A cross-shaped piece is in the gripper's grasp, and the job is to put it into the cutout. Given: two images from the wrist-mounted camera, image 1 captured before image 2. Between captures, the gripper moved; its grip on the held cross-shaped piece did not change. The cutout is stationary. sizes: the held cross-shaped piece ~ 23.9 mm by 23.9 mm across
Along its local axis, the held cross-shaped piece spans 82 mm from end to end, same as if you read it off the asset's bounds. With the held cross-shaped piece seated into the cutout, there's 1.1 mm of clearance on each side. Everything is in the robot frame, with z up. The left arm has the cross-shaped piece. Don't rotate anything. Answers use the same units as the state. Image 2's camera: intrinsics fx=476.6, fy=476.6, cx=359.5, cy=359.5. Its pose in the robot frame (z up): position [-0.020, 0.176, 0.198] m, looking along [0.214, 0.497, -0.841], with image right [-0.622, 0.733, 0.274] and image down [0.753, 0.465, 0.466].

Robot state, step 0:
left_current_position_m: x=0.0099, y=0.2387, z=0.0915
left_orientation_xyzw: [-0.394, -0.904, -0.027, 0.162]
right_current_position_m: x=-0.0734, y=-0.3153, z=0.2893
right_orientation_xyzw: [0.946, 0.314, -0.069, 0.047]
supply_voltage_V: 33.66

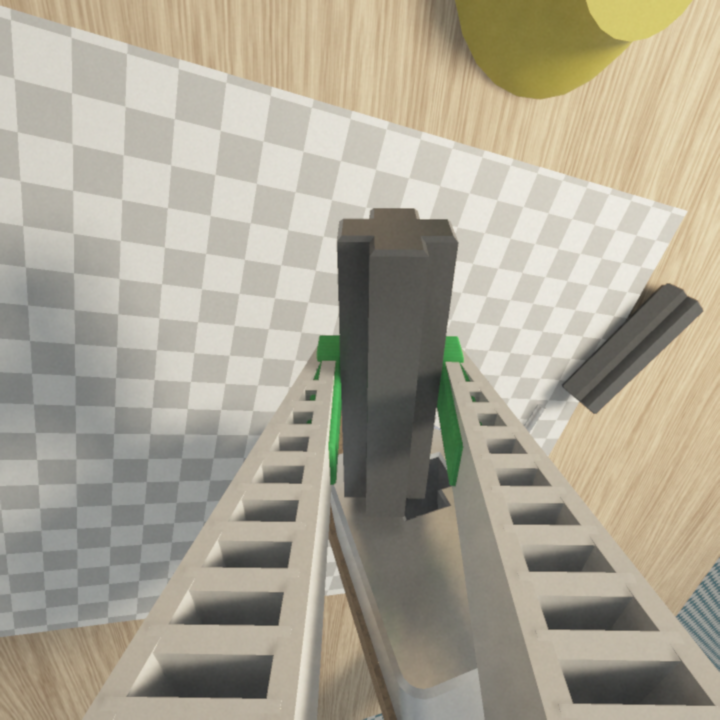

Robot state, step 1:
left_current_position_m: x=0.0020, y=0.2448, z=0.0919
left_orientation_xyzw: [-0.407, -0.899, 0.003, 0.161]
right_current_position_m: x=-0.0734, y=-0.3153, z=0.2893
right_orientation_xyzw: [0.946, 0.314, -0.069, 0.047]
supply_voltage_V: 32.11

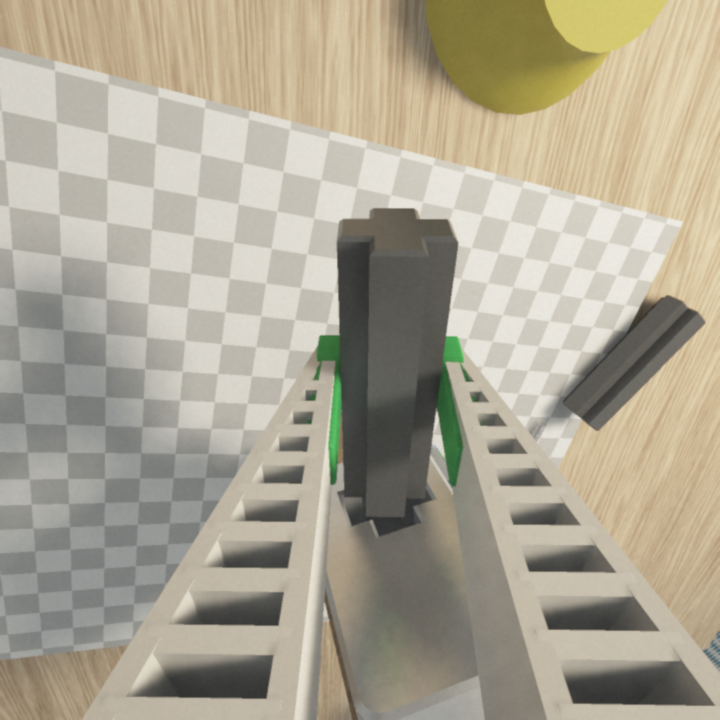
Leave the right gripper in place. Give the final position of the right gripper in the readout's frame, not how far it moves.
x=-0.0734, y=-0.3153, z=0.2893
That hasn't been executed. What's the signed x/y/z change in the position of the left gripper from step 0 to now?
x=-0.0079, y=0.0061, z=0.0004
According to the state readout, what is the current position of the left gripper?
x=0.0020, y=0.2448, z=0.0919
